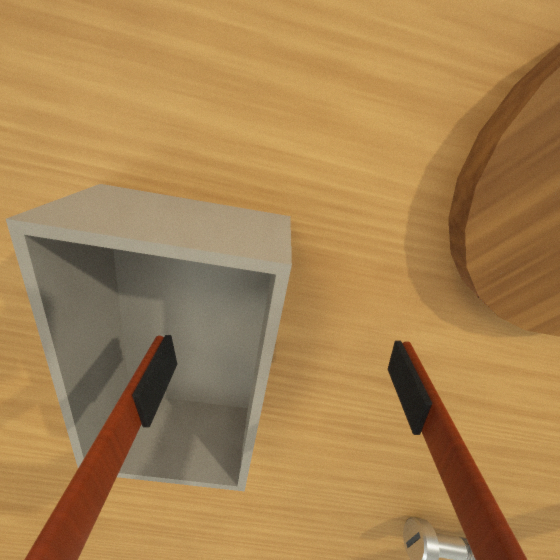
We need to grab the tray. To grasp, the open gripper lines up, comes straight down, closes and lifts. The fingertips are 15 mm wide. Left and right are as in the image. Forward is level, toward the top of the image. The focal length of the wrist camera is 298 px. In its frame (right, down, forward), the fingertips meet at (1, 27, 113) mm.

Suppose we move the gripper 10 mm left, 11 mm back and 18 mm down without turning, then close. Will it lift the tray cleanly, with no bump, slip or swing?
Yes

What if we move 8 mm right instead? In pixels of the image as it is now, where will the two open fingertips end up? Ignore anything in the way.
(194, 349) and (410, 355)

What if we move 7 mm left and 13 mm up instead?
(143, 374) and (381, 380)
